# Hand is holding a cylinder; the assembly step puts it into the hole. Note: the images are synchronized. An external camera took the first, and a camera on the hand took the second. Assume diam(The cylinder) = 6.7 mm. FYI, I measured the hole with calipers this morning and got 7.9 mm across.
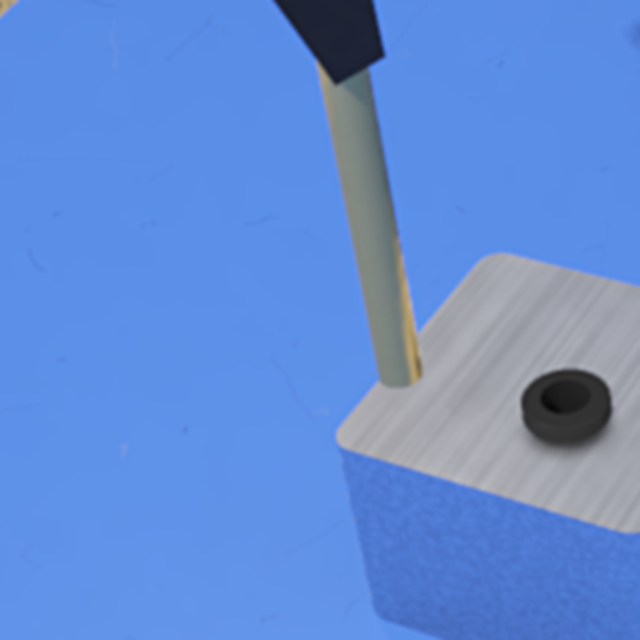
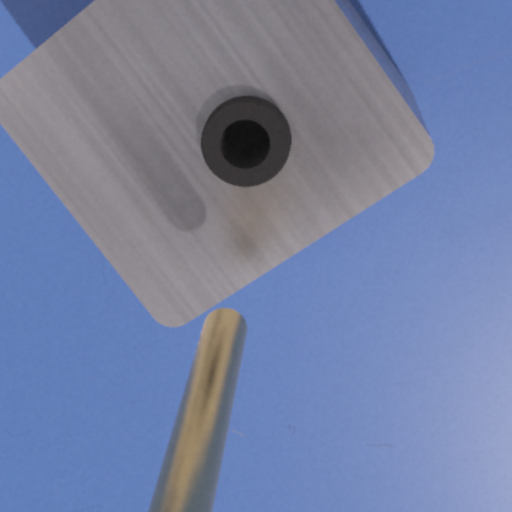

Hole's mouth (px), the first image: (565, 396)
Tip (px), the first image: (400, 373)
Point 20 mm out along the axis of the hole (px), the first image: (553, 297)
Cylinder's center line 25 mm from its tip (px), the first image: (375, 239)
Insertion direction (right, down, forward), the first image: [0.07, 0.79, 0.61]
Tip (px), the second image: (225, 328)
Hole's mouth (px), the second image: (245, 144)
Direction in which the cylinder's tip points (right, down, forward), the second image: [0.20, -0.35, 0.91]
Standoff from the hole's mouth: 15.6 mm
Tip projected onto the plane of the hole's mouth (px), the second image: (234, 289)
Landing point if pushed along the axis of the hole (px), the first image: (415, 450)

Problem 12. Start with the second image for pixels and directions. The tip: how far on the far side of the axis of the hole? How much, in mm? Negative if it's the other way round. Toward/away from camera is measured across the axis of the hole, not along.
+24.3

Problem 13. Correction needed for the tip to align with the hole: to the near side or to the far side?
Near side

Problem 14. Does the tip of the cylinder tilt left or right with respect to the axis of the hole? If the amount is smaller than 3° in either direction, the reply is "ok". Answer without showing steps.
ok
